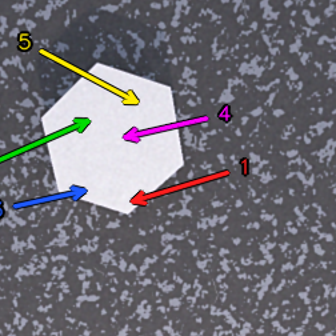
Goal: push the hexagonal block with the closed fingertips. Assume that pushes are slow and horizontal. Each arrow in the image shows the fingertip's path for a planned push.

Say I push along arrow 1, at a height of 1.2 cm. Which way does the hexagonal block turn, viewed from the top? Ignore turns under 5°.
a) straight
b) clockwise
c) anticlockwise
b
